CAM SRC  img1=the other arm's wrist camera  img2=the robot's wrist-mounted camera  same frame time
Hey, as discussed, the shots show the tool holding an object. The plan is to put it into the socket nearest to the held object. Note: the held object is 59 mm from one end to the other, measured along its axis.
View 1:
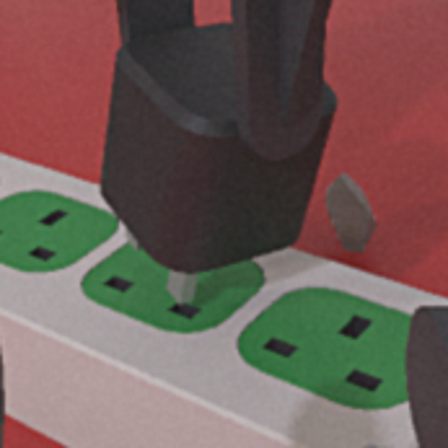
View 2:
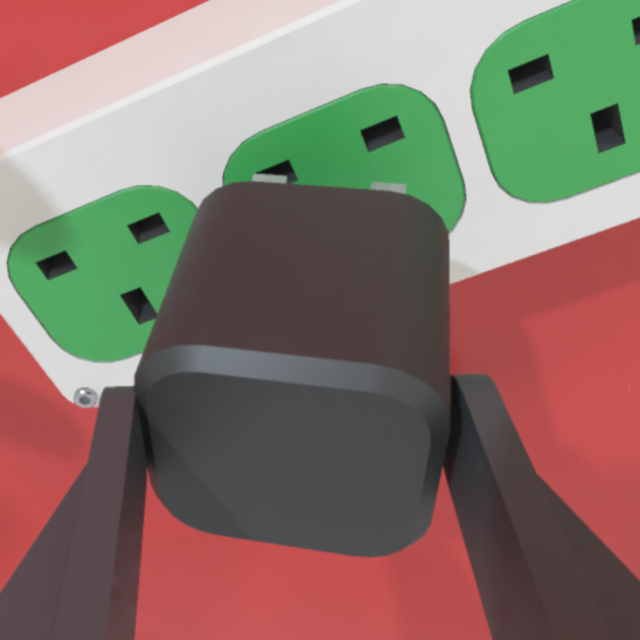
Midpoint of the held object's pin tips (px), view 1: x=188, y=260
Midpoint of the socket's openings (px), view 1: x=172, y=279
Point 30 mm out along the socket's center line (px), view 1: x=166, y=182
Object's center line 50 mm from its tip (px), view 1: x=220, y=100
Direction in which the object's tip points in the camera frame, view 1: [-0.10, 0.79, 0.60]
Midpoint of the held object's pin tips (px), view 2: x=327, y=226
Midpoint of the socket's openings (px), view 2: x=344, y=194
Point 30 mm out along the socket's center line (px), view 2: x=367, y=280
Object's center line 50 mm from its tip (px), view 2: x=292, y=424
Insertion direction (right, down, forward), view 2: [0.00, -0.58, 0.82]
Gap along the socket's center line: 7.4 mm
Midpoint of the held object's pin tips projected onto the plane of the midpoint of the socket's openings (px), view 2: x=322, y=207
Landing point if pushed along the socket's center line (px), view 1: x=189, y=283
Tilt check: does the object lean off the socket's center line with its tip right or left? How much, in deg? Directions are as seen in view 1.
Left, 11°
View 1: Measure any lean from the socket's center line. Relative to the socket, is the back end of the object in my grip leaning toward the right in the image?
Yes
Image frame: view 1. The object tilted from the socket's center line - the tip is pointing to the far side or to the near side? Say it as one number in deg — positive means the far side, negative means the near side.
8
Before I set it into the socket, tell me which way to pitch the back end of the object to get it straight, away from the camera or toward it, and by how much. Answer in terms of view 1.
Away from the camera by 8°
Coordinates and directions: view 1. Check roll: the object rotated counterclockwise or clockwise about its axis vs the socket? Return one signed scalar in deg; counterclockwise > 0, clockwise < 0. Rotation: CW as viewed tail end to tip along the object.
-22
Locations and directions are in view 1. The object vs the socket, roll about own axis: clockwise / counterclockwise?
Clockwise
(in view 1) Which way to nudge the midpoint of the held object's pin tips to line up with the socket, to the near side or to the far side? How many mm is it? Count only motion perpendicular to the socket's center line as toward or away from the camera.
Far side, 2.4 mm
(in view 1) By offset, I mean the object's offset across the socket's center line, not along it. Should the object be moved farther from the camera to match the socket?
Yes
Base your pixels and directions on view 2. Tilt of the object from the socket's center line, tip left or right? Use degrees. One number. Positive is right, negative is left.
13
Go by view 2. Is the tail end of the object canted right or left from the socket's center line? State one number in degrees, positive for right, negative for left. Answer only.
-13
